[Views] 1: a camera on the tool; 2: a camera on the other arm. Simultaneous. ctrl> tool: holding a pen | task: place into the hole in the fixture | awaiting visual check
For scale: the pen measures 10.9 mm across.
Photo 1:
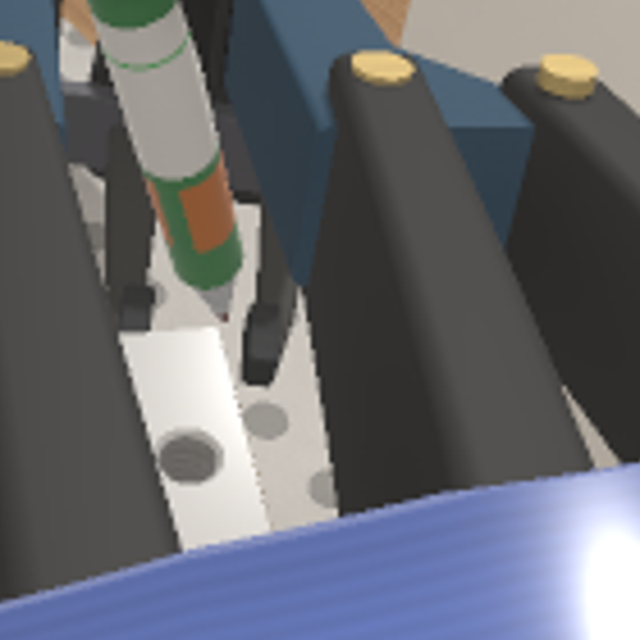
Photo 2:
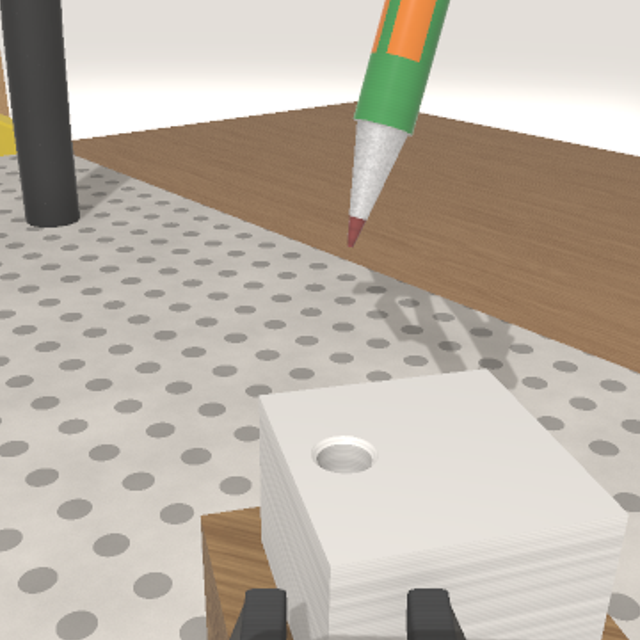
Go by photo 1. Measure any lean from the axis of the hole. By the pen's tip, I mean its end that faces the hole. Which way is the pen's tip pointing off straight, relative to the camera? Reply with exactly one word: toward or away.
away

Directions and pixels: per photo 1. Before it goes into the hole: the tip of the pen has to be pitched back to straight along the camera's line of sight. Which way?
Toward the lens

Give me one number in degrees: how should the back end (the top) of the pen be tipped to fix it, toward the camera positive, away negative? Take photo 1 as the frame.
-17°

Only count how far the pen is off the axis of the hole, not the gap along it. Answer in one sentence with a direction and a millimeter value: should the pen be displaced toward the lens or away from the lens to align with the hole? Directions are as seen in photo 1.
It should be displaced 2 mm away from the lens.

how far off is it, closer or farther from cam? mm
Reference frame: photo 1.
closer, 2 mm

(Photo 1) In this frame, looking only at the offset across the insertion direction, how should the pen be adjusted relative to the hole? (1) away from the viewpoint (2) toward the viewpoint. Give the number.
1

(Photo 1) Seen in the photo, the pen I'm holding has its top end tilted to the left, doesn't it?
Yes
